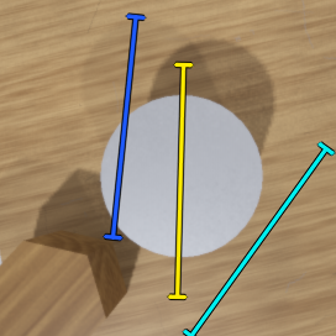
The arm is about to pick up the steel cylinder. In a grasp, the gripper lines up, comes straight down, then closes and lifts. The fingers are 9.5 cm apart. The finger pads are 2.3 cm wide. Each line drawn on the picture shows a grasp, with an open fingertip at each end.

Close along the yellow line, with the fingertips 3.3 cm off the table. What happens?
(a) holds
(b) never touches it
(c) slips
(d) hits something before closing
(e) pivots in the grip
a
